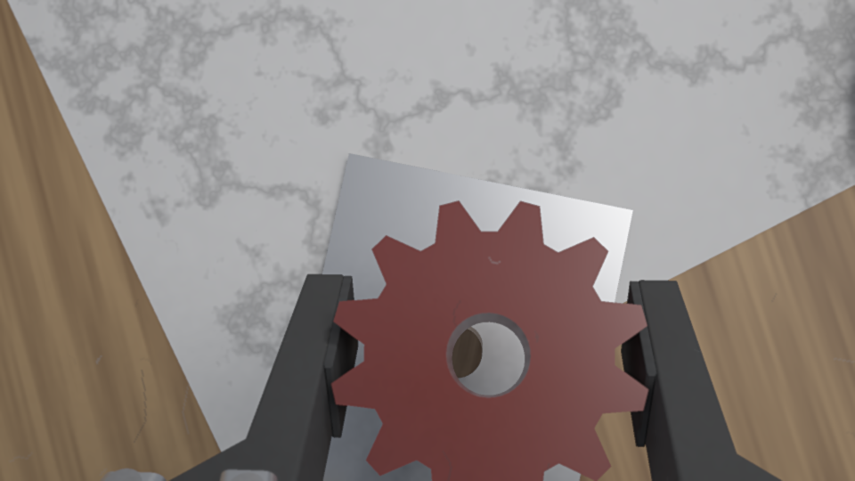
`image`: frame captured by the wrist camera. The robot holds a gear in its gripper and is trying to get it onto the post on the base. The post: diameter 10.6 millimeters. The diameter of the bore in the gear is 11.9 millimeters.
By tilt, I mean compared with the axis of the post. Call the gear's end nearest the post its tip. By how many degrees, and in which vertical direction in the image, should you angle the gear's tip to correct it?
4° up
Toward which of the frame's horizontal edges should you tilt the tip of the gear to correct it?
Toward the top edge
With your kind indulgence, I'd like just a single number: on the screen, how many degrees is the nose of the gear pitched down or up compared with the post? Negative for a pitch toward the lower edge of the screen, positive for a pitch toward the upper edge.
-4°
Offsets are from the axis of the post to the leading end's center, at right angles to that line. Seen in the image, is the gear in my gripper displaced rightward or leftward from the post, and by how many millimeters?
Rightward, 6.3 mm
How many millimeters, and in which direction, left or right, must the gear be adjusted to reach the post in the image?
6.3 mm, left
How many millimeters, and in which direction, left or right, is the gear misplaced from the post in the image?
6.3 mm, right
